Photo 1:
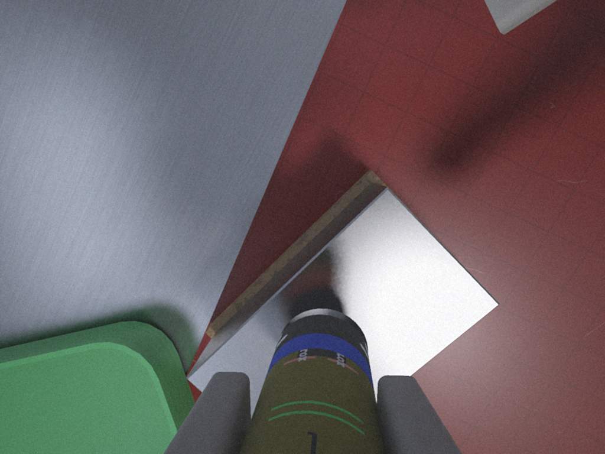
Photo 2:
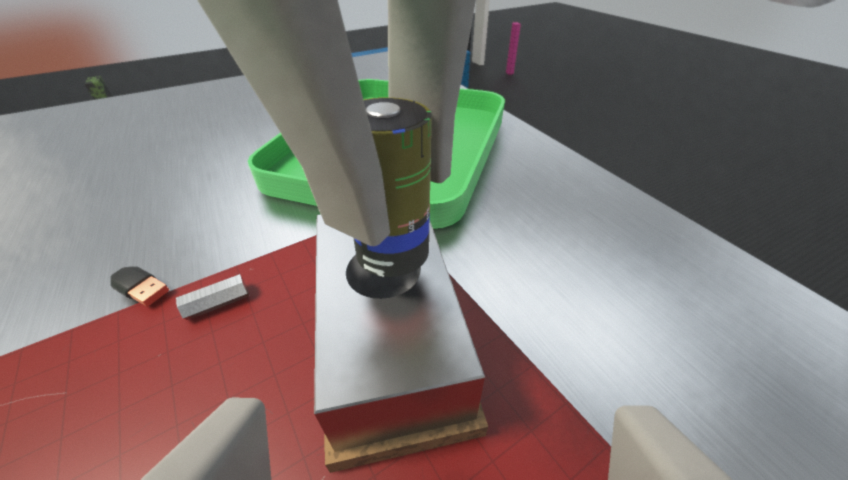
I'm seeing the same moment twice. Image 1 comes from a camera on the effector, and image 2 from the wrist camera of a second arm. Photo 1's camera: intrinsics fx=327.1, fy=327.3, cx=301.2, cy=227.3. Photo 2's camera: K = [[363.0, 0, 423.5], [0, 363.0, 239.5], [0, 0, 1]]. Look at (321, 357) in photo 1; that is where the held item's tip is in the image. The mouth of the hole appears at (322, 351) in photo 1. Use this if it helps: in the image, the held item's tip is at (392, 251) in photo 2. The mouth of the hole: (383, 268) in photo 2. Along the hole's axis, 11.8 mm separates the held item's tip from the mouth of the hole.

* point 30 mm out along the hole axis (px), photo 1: (323, 423)
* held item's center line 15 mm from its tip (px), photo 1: (318, 393)
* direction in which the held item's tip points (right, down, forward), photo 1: [0.11, -0.18, 0.98]
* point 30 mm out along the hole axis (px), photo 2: (375, 206)
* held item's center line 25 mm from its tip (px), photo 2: (388, 191)
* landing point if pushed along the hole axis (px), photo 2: (395, 273)
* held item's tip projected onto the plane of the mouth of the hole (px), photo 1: (321, 336)
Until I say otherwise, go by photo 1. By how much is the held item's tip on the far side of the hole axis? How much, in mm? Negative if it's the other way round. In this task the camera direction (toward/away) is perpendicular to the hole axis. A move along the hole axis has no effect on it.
-5.3
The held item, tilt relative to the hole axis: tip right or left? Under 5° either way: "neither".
neither
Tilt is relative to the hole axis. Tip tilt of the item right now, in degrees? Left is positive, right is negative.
-2.9°
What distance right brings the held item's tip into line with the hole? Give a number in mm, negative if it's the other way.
0.3
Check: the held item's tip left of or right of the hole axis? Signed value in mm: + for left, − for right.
0.3
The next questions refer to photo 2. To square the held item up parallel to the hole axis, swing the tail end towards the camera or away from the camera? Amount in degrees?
2.4° towards
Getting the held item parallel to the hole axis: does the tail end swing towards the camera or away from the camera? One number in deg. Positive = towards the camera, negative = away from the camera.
2.4
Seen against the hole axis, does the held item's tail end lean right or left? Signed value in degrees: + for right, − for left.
1.7
